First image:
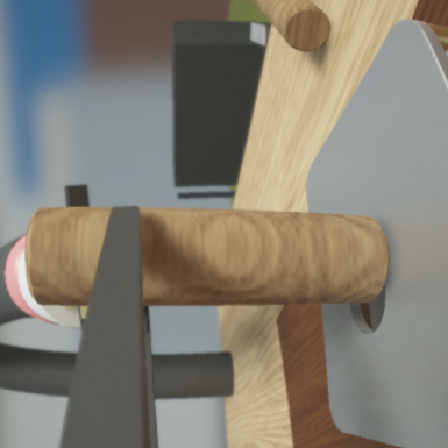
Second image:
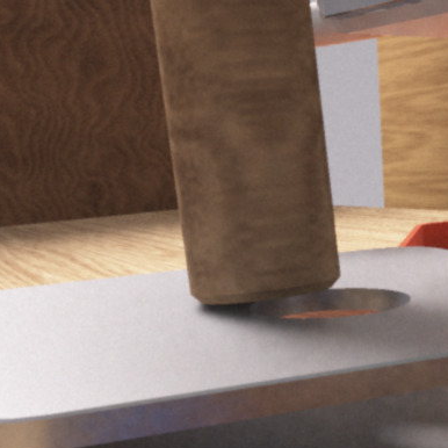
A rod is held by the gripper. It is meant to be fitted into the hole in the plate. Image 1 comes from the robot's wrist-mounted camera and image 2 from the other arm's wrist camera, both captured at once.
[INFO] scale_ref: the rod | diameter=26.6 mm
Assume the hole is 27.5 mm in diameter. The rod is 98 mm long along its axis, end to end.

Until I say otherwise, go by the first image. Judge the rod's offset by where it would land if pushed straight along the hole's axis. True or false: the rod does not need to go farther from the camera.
False

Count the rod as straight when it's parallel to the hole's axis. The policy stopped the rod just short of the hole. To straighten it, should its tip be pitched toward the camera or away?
Its tip should be pitched toward the camera.

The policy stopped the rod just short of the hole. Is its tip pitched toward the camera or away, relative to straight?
Its tip is pitched away from the camera.

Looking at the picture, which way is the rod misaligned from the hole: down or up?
Up

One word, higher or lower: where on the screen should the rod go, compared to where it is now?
lower

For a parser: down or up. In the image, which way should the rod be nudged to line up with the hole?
down

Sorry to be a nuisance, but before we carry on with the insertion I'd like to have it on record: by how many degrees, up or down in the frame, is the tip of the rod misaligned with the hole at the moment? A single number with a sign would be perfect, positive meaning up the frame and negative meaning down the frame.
-2°

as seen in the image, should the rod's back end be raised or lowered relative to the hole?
it should be lowered.
